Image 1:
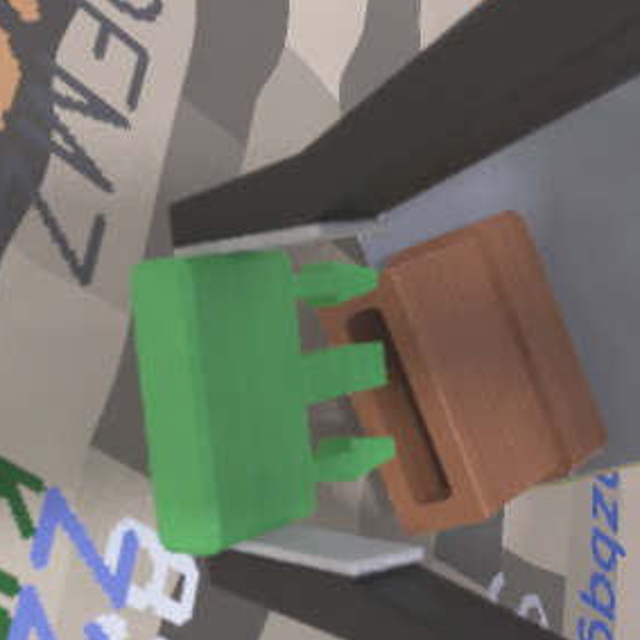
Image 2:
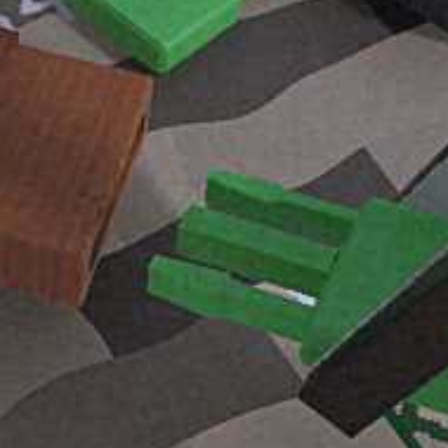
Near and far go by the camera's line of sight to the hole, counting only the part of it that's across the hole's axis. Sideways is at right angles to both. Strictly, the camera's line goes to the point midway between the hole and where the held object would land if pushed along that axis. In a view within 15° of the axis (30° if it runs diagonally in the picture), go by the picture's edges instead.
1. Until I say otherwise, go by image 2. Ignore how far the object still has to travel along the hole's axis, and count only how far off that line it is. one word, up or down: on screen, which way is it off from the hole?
down
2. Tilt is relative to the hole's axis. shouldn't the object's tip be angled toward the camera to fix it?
yes
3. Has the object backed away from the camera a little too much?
No
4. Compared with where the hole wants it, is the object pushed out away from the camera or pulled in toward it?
Pulled in
